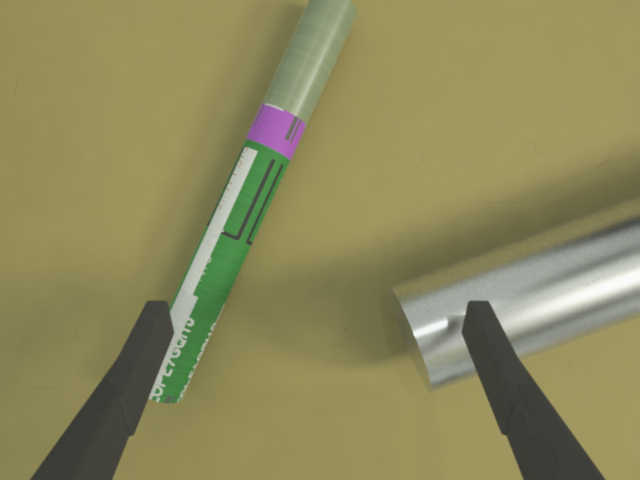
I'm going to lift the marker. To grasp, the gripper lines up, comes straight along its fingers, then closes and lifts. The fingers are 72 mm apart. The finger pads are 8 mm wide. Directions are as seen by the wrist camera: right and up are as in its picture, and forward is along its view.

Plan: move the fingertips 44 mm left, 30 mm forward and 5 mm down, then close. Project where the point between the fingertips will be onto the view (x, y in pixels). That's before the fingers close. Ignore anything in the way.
(178, 315)

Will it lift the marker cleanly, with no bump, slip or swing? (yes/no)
no

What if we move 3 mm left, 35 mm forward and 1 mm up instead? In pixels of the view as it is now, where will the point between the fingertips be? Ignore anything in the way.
(310, 293)

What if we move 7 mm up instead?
(318, 287)
